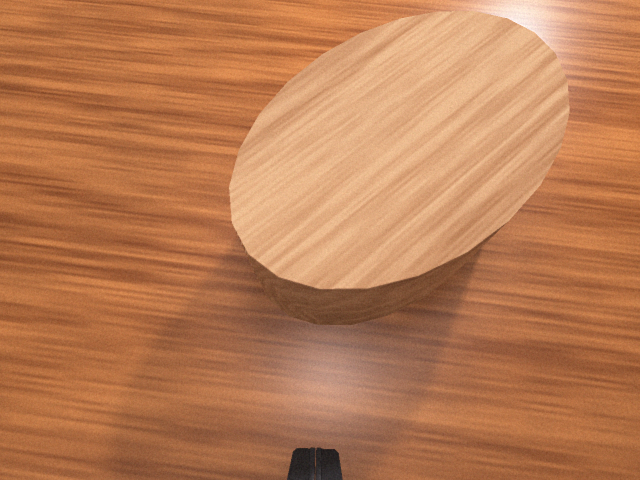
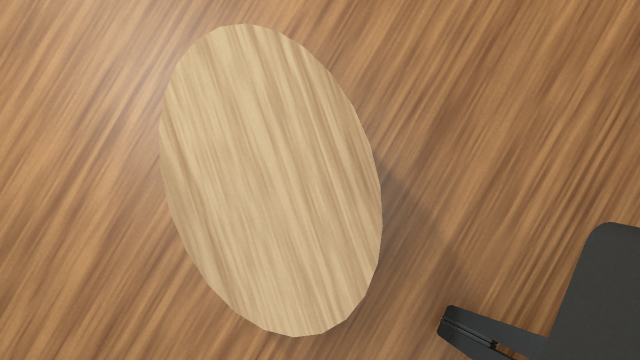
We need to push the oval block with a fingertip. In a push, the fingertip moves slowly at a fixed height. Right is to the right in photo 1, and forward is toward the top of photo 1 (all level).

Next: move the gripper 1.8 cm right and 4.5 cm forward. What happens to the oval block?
It slides along with almost no turn.

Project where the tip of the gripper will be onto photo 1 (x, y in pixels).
(374, 288)
